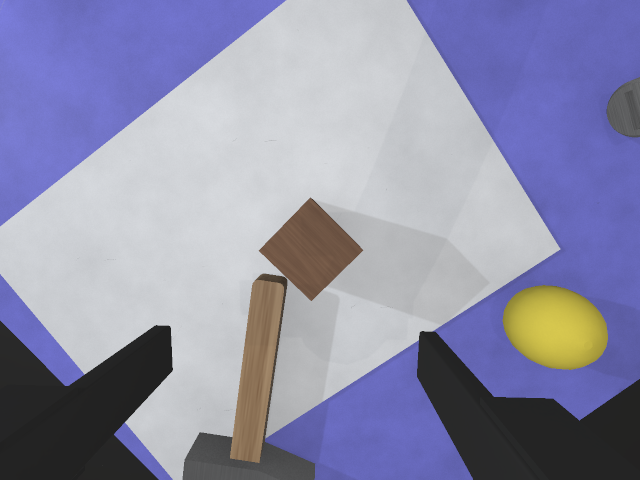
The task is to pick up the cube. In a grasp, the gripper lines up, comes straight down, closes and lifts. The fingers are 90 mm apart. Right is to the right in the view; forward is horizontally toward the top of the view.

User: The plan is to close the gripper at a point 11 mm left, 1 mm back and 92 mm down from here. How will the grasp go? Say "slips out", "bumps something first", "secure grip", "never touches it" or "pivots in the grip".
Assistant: slips out
